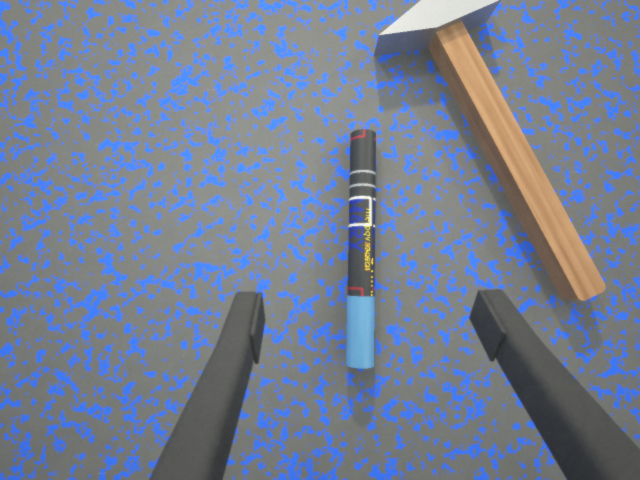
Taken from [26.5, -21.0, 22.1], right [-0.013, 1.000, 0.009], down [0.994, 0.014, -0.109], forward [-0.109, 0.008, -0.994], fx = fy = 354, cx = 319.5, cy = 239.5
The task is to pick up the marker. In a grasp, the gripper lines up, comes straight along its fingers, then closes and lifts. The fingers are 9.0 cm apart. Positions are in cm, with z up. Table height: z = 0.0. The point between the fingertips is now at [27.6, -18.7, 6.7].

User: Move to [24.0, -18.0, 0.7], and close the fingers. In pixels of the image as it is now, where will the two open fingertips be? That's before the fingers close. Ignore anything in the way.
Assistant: [292, 239] and [440, 238]

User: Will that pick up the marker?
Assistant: Yes
